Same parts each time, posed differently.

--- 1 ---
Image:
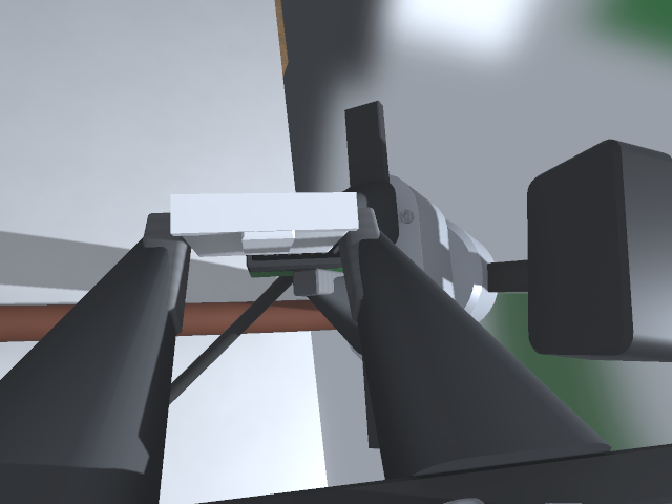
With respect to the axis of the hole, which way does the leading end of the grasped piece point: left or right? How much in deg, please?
left, 2°
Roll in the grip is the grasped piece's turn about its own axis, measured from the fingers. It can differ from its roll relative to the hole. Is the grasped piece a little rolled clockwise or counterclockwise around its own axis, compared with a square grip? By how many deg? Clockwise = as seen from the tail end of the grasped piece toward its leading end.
0°
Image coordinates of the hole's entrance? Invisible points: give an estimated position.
(309, 246)

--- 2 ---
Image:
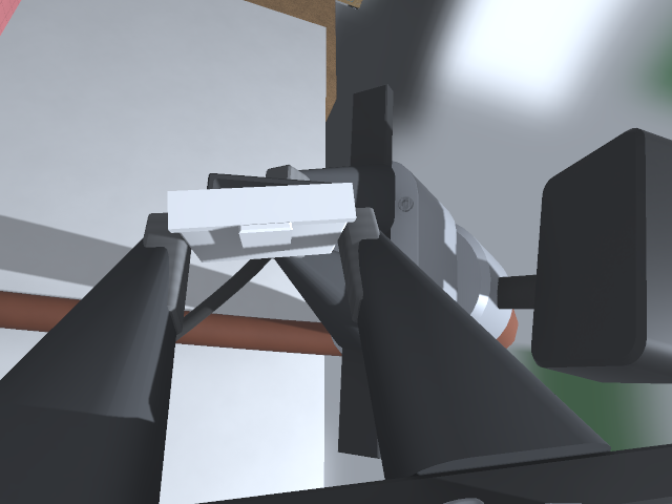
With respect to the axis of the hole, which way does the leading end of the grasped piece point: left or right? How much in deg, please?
left, 2°
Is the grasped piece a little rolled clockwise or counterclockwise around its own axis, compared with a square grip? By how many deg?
counterclockwise, 2°
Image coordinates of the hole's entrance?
(276, 195)

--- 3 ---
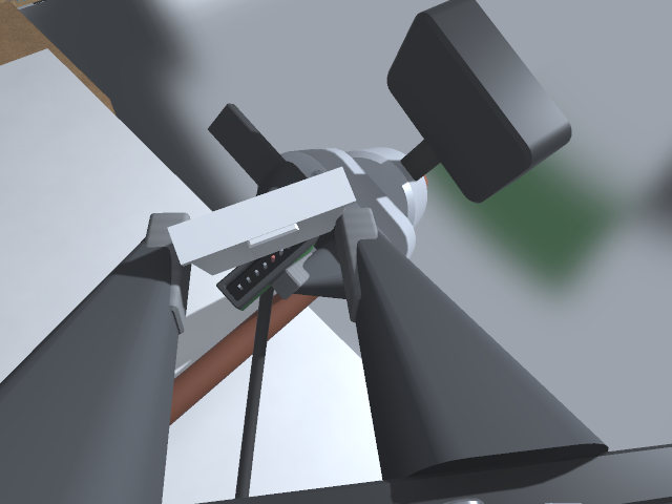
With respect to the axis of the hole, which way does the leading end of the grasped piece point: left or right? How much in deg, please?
right, 1°
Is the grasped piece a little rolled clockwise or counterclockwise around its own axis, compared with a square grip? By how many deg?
counterclockwise, 18°
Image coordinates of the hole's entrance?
(269, 259)

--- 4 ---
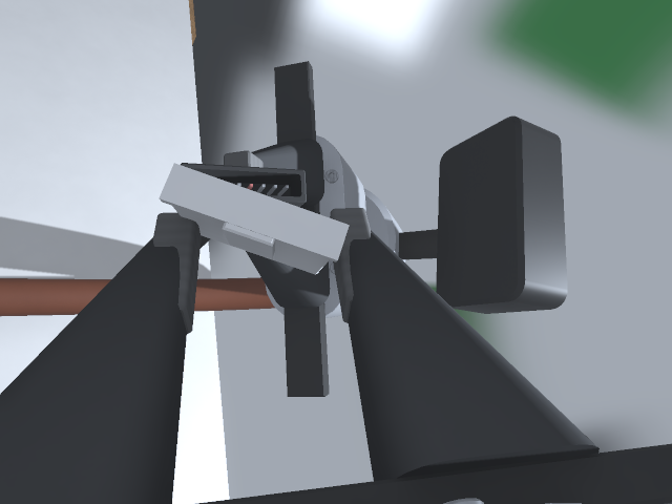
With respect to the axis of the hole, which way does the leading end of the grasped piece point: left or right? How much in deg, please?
right, 12°
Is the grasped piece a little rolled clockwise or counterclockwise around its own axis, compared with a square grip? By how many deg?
clockwise, 22°
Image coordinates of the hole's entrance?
(246, 183)

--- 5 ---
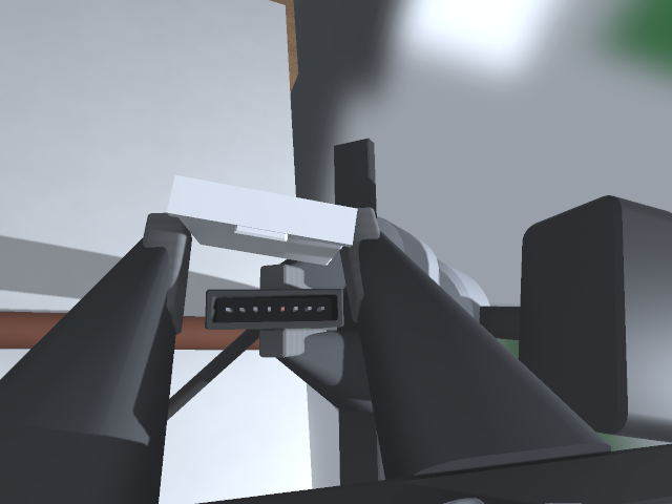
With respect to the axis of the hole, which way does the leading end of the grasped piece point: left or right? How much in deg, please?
0°
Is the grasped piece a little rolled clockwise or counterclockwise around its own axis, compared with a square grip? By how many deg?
clockwise, 12°
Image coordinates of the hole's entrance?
(276, 308)

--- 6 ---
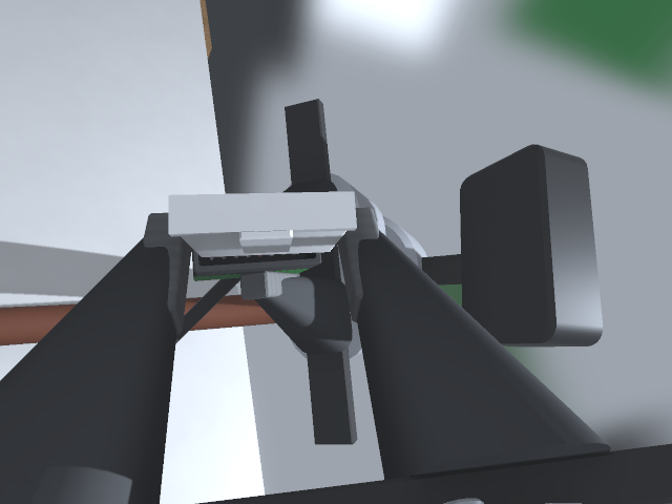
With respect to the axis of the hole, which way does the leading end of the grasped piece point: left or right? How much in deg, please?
right, 9°
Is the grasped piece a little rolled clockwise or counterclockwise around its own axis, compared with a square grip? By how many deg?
0°
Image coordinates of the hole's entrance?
(259, 249)

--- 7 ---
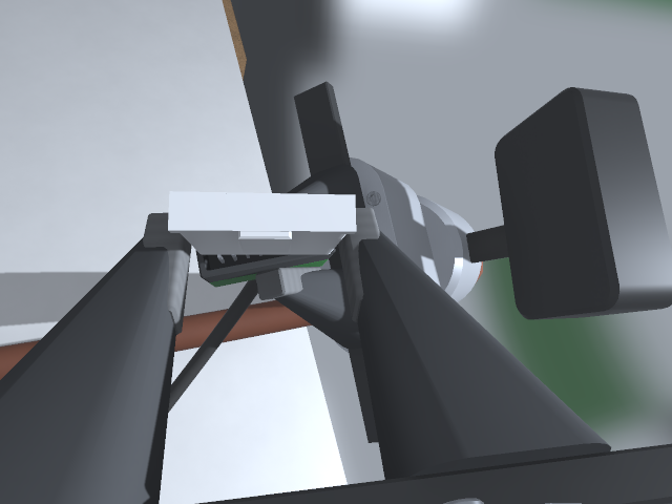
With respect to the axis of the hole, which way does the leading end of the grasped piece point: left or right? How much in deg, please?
0°
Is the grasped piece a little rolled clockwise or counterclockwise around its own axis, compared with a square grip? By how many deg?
clockwise, 2°
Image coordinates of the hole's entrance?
(266, 246)

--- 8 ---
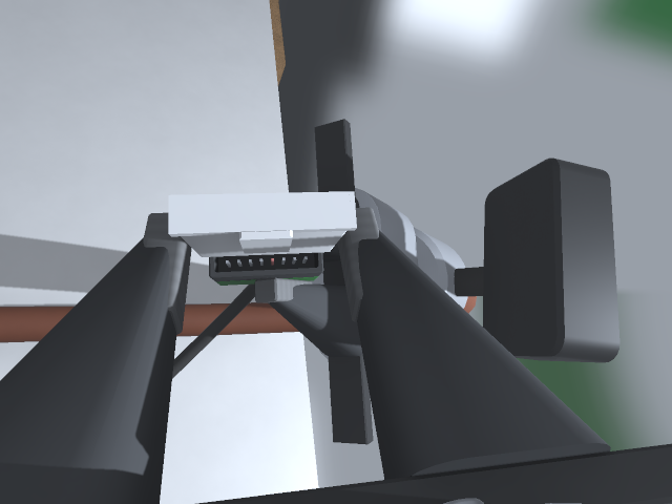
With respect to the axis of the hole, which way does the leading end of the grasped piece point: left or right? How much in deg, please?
0°
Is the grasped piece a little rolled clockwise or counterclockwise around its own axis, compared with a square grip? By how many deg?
0°
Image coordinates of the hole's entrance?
(267, 259)
